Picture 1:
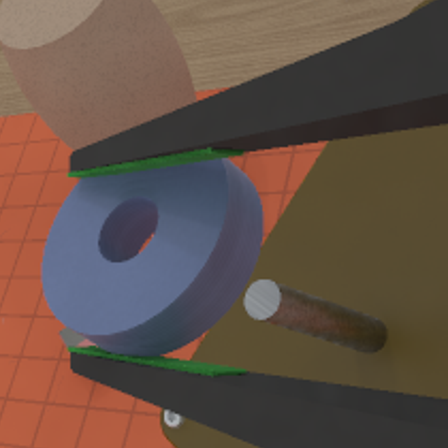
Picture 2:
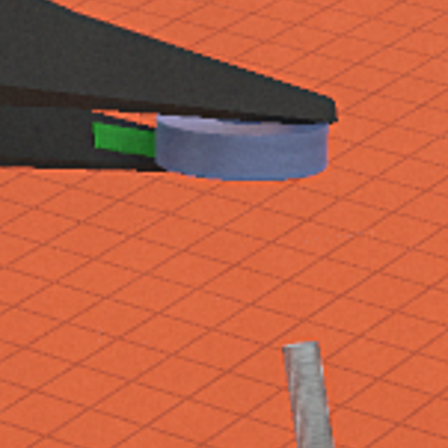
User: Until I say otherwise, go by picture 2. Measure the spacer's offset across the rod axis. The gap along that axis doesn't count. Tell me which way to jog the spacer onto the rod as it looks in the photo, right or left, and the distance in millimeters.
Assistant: Right, 5.5 millimeters
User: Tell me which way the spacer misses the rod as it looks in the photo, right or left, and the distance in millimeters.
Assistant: Left, 5.5 millimeters
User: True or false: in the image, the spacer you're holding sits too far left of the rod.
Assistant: True
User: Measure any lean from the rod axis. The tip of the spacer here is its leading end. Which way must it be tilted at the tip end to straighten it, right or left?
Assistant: right
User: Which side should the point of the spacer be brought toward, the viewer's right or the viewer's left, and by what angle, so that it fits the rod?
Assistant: The viewer's right, 10°
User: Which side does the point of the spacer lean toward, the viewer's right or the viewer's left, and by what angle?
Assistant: The viewer's left, 10°
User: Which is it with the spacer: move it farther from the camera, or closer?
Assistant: Move it farther from the camera, 5.2 mm.
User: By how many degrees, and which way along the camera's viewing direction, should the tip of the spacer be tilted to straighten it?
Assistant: 9° toward the camera
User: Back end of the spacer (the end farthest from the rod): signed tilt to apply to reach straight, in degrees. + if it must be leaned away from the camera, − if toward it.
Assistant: 9°
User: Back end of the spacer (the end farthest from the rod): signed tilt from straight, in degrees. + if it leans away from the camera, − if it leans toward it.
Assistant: -9°
